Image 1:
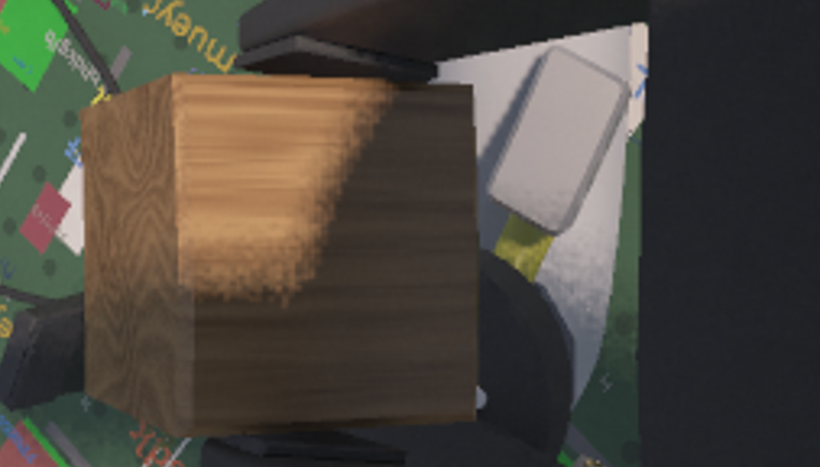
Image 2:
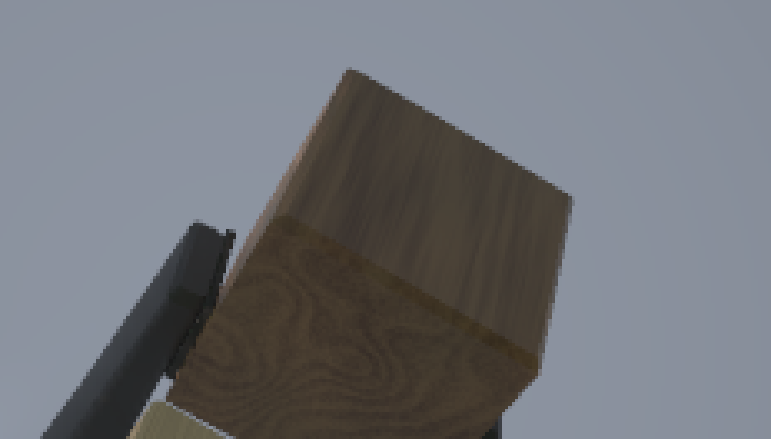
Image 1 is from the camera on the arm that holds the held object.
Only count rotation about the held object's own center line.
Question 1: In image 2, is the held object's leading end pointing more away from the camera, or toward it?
Toward

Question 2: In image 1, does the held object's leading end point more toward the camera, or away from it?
Away

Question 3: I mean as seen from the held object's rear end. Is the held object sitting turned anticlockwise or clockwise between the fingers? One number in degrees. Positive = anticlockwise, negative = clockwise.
7
